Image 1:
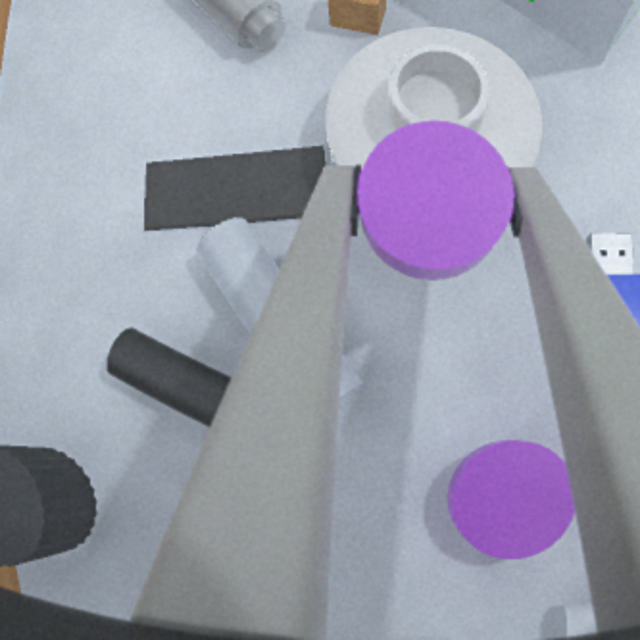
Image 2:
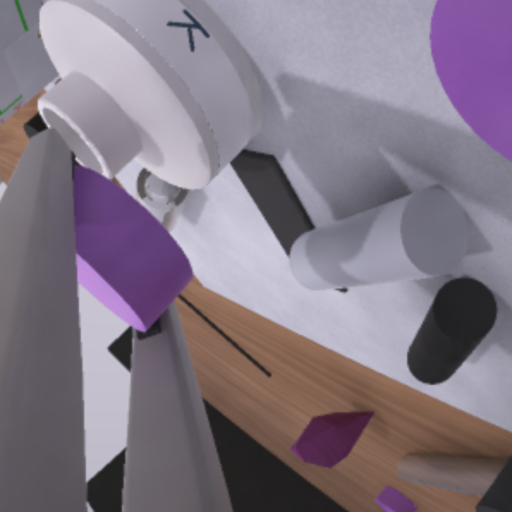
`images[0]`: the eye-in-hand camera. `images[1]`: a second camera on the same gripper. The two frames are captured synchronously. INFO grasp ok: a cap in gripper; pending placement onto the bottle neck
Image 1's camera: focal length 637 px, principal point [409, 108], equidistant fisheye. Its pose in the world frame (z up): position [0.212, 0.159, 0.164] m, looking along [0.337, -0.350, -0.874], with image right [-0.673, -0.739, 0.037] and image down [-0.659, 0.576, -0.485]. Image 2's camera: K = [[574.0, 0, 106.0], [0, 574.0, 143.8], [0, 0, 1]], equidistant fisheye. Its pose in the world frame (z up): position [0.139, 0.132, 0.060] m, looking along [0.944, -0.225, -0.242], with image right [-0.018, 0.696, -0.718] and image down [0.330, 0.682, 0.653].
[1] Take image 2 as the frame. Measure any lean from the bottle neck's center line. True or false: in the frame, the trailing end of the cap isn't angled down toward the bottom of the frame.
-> False
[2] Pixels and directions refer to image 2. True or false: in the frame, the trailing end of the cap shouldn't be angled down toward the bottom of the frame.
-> True
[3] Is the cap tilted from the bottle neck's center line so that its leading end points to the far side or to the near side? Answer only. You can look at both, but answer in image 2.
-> Far side
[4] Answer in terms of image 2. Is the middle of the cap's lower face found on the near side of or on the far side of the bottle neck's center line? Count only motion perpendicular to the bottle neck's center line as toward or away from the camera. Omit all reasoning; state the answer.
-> Near side
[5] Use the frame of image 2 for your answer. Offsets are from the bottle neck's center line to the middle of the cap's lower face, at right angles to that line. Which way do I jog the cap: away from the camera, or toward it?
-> away
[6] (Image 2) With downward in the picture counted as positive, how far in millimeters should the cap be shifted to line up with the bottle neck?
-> -20 mm
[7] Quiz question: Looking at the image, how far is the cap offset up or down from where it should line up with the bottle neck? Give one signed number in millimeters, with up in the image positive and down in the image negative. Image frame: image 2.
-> -20 mm
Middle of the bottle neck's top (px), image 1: [439, 85]
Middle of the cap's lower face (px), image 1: [431, 210]
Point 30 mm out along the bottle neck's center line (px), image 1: [450, 8]
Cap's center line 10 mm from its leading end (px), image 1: [435, 196]
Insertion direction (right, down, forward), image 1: [-0.04, 0.48, 0.87]
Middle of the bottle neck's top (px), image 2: [72, 141]
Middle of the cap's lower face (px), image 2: [131, 224]
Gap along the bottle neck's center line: 8 mm
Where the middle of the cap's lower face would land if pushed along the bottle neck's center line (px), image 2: [163, 193]
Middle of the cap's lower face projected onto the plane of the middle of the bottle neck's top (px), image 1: [429, 223]
